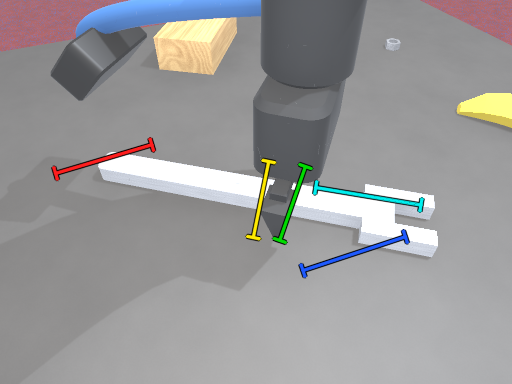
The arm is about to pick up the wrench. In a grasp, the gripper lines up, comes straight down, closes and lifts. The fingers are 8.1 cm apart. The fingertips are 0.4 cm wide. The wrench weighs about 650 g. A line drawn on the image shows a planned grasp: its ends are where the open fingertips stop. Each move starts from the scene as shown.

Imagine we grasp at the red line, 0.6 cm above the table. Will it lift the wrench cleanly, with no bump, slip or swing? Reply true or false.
false

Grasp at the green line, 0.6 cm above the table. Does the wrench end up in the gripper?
Yes

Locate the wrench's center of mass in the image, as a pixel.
(271, 195)

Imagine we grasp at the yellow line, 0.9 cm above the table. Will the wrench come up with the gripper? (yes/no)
yes
